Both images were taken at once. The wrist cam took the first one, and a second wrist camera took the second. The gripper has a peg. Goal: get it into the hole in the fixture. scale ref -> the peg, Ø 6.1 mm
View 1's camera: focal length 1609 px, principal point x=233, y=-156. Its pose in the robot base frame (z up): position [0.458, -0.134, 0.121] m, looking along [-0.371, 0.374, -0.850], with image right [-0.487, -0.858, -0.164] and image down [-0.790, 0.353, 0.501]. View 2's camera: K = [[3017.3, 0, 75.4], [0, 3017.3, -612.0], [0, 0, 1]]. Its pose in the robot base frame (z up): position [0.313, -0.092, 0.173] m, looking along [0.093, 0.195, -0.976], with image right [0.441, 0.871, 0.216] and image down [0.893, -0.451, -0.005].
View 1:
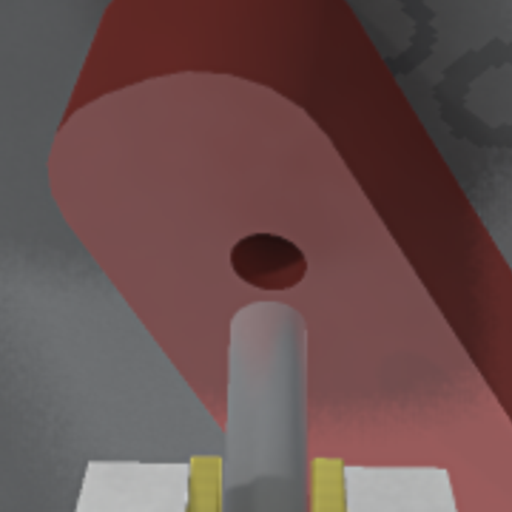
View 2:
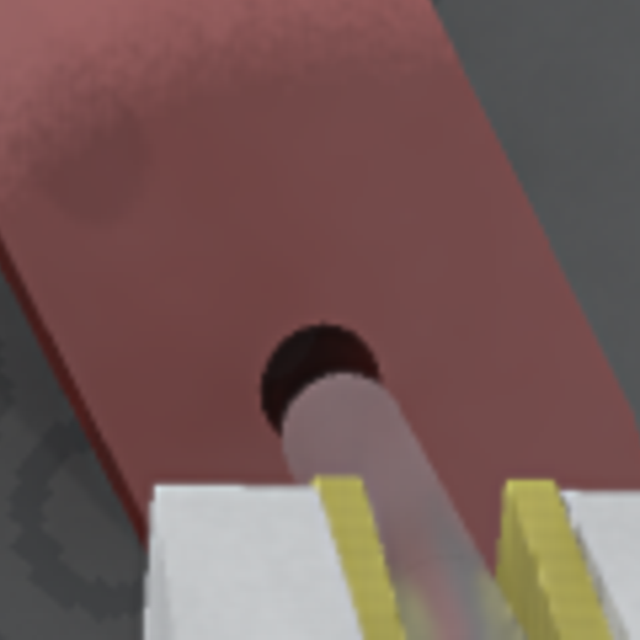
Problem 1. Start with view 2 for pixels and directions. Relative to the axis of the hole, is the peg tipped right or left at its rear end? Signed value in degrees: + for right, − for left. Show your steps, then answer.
Tip at x=341, y=433
20 mm back along its center line: x=419, y=591
If it were straight, that would be at x=482, y=588
The difference has a component of 61.9 px left
At about 22.29 px/mm, that's 61.9 / 22.29 = 2.8 mm
Its rear end leans asin(2.8 / 20) = 8° that way, so its tip points right
Answer: -8
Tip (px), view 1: x=268, y=324
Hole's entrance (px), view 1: x=268, y=262
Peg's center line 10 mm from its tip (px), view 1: x=267, y=426
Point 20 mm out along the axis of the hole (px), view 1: x=228, y=458
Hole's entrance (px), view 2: x=320, y=387
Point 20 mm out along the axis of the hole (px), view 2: x=451, y=527
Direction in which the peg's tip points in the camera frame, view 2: [-0.08, 0.01, 1.00]
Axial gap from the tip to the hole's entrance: 6.8 mm
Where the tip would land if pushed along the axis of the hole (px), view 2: x=301, y=388
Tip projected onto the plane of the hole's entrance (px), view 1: x=280, y=263
